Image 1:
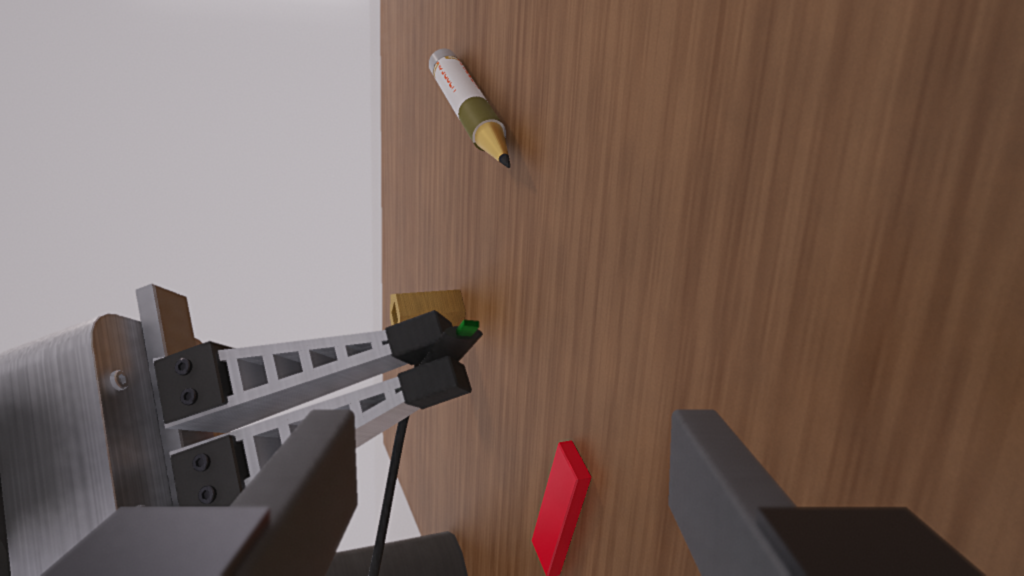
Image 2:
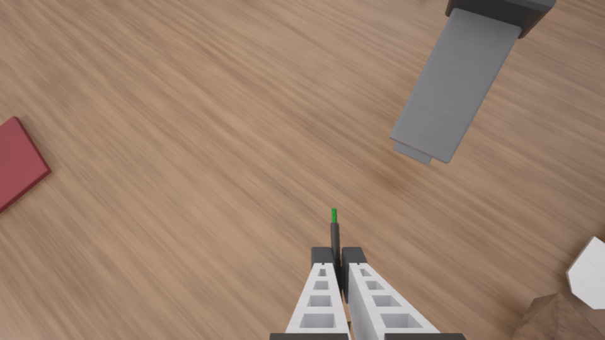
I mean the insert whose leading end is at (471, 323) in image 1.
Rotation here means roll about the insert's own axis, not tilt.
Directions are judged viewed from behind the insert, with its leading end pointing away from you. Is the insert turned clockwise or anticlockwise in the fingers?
Anticlockwise
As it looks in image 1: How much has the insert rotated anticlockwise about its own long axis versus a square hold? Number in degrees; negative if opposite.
-16.3
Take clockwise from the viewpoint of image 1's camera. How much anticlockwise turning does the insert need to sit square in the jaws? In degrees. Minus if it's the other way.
16.3
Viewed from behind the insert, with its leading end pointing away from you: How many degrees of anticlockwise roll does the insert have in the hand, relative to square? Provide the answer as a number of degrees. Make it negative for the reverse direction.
16.3
